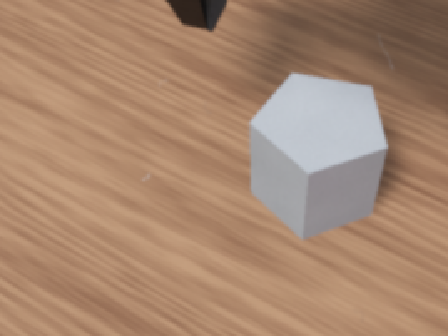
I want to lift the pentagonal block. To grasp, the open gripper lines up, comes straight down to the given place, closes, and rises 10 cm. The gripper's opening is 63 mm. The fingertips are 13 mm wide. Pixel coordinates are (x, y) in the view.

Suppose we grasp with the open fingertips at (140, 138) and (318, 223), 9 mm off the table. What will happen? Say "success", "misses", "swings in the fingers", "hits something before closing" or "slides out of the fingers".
hits something before closing
